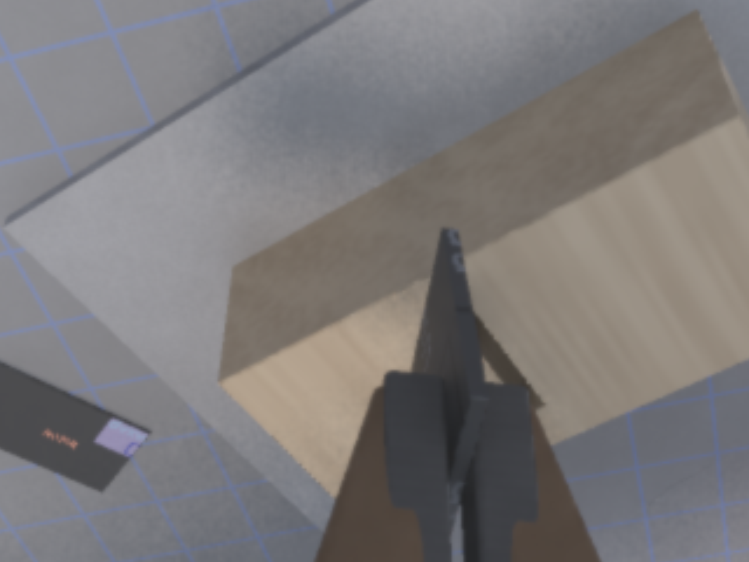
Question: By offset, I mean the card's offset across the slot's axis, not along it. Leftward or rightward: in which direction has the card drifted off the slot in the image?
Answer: Leftward
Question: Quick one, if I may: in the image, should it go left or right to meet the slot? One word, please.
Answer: right
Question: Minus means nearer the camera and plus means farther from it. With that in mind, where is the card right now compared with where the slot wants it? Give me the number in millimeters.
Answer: -18 mm
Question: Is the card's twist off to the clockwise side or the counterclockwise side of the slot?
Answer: clockwise
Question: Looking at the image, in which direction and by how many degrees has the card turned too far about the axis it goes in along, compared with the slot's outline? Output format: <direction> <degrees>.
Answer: clockwise 42
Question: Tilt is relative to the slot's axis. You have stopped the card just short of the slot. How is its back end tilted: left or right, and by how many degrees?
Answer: Right, 3°
